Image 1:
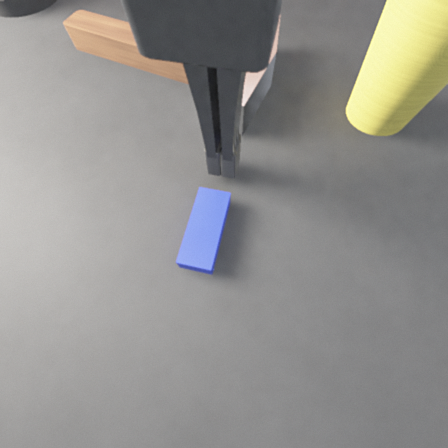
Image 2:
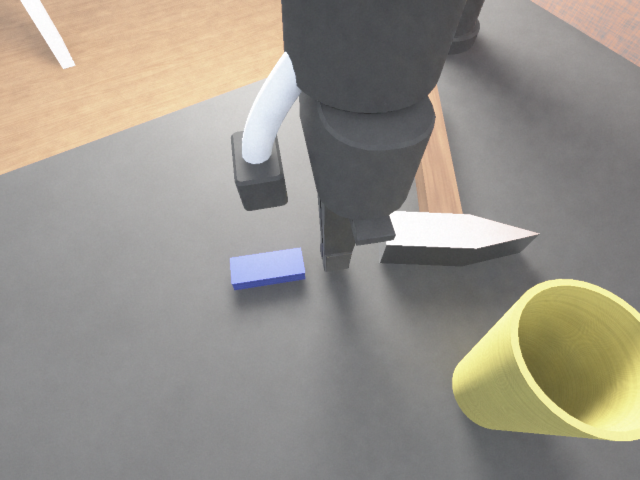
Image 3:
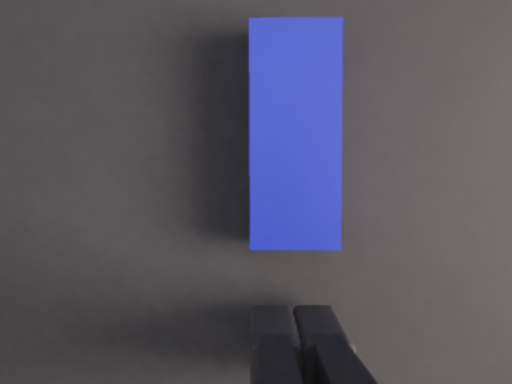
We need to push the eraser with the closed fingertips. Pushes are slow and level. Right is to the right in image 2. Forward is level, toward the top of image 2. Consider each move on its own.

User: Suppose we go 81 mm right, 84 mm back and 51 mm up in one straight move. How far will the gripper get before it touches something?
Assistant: About 106 mm

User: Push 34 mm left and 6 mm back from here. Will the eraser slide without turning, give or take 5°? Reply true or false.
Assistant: true

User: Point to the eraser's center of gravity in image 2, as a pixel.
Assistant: (267, 268)

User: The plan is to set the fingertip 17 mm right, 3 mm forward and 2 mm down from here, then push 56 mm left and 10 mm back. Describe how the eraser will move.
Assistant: It slides along with almost no turn.

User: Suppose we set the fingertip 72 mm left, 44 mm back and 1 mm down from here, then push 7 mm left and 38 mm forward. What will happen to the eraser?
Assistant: It slides, and turns clockwise by about 45° (seen from above).

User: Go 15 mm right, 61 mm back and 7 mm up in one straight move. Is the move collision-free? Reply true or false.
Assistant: true
